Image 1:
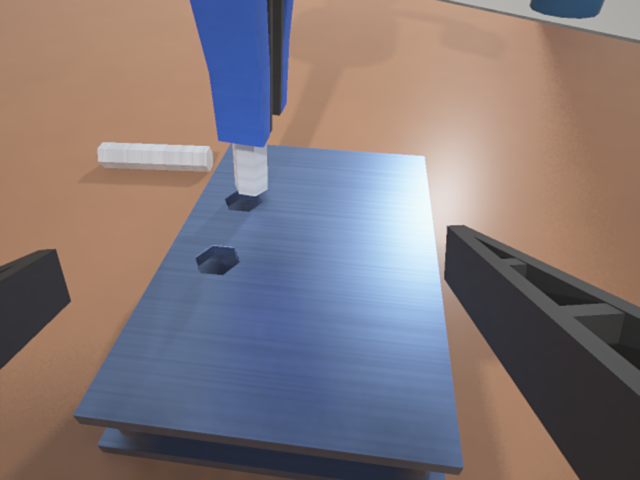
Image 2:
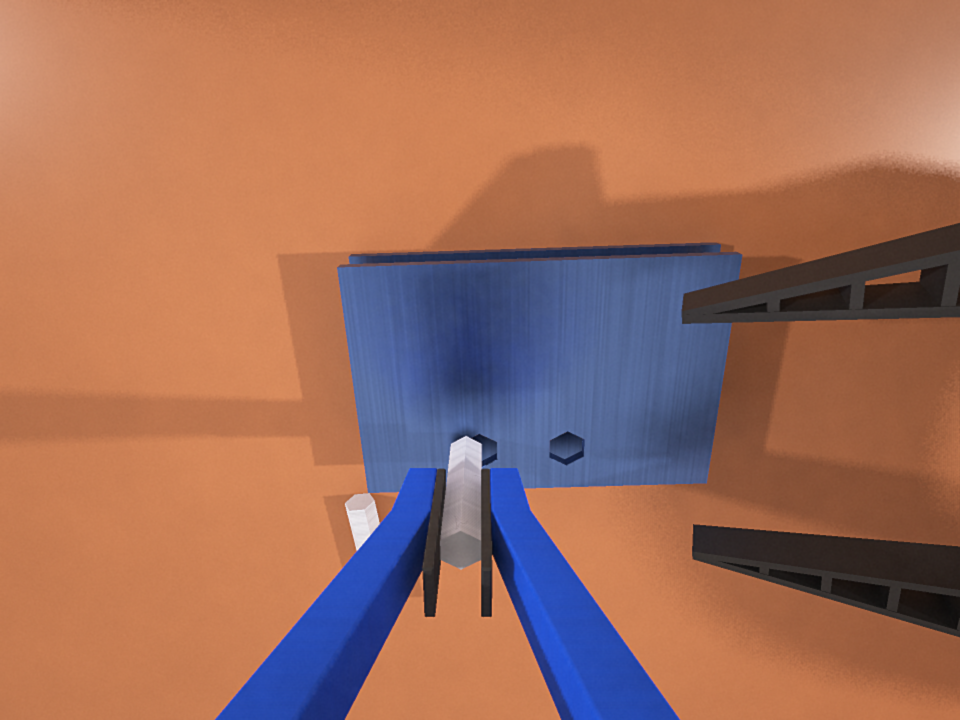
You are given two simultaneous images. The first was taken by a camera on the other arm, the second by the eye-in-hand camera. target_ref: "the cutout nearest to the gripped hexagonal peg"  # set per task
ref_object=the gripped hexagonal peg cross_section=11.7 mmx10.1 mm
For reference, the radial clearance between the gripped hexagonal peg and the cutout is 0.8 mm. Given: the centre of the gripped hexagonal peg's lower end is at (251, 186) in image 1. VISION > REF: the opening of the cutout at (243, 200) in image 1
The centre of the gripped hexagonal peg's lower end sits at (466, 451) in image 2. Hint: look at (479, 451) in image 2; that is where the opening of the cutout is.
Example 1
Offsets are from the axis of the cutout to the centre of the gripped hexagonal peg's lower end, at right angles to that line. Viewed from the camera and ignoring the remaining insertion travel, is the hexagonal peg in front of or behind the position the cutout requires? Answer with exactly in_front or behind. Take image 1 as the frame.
behind
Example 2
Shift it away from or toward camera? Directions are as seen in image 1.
Toward
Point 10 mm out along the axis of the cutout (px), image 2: (479, 468)
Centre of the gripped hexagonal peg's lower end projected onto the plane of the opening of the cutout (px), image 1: (252, 193)
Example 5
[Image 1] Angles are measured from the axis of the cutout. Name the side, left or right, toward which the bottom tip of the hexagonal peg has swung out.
left
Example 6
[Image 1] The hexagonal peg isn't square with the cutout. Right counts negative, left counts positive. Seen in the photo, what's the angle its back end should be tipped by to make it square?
3°
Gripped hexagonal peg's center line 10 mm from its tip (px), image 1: (250, 162)
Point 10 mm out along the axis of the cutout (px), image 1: (240, 176)
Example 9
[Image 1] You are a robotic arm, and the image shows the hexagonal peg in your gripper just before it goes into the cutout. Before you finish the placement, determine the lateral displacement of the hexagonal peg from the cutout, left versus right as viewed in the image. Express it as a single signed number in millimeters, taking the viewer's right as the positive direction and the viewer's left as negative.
+3.2 mm
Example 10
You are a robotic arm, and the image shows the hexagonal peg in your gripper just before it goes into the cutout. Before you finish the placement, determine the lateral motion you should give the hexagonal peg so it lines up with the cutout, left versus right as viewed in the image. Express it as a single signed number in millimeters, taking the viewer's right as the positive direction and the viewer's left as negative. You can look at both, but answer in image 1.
-3.2 mm
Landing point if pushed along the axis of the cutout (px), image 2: (466, 447)
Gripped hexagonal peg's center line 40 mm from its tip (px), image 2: (462, 525)
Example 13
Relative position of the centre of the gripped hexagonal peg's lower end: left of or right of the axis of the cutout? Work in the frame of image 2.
Left
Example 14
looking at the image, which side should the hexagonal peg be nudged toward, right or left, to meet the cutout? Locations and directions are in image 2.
right
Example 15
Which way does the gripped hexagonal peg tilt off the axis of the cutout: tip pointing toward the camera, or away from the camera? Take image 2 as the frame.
Away
